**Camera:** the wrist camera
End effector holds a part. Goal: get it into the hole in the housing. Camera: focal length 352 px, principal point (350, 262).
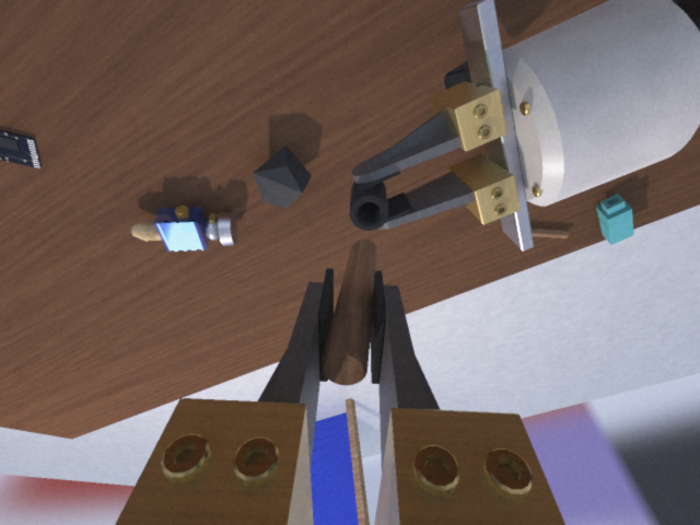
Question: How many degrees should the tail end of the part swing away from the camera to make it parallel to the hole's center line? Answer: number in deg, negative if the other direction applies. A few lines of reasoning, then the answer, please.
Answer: If it were straight, the part would be seen about 32° from end-on
It's seen about 24° from end-on
Its tail end leans 32 - 24 = 8° nearer to the camera, so its leading end points further from the camera
Answer: +8
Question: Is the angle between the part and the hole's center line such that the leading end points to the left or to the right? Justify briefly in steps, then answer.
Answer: Leading end at (364, 251)
50 mm back along its center line: (348, 340)
If it were straight, that would be at (364, 364)
The difference has a component of 15.2 px to the left
At about 4.34 px/mm, that's 15.2 / 4.34 = 3.5 mm
Its tail end leans asin(3.5 / 50) = 4° that way, so its leading end points to the right
Answer: right
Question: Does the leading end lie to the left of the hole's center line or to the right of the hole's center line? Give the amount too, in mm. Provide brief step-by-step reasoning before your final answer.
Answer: Leading end at (364, 251), hole at (369, 213)
Gap along the axis ≈ 30.2 mm
Pushed straight in, it lands at (364, 213)
Its miss has a component of 4.6 px to the left
Scale that way ≈ 2.36 px/mm
Offset = 4.6 / 2.36 = 1.9 mm
Answer: left, 1.9 mm
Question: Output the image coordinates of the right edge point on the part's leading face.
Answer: (376, 251)
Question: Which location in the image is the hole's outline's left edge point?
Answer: (357, 214)
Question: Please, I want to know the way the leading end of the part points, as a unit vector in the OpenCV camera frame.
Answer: [0.11, -0.43, 0.90]
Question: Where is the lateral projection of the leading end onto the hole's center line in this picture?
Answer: (370, 251)
